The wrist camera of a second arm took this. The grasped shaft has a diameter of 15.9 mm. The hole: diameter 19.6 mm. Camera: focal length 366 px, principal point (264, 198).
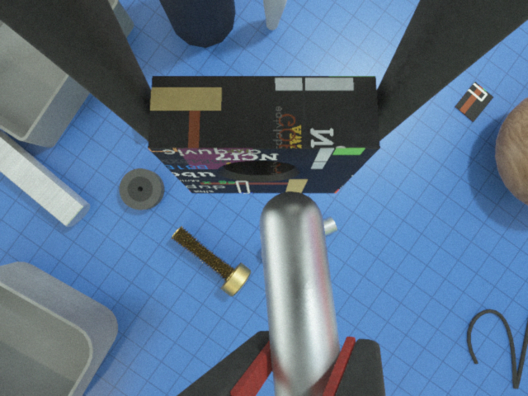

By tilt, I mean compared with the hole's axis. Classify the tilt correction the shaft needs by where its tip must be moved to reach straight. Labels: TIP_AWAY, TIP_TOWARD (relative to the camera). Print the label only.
TIP_TOWARD
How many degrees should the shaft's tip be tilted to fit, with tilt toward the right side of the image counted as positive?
5.3°
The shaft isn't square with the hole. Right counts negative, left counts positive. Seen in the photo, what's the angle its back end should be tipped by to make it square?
5.3°
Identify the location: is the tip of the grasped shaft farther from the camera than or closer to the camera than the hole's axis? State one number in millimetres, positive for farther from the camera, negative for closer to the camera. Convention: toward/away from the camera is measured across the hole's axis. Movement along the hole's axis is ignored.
-5.6
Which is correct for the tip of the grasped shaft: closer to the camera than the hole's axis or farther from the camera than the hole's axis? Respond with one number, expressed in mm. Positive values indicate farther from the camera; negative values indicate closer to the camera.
-5.6
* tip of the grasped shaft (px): (287, 192)
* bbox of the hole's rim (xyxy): [222, 162, 294, 180]
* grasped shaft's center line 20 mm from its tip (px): (296, 273)
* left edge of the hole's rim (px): (223, 172)
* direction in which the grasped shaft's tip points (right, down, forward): [-0.09, -0.97, 0.23]
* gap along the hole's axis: 6.9 mm
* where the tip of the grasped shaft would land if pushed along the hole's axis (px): (287, 166)
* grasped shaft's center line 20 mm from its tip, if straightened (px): (288, 273)
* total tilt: 5.8°
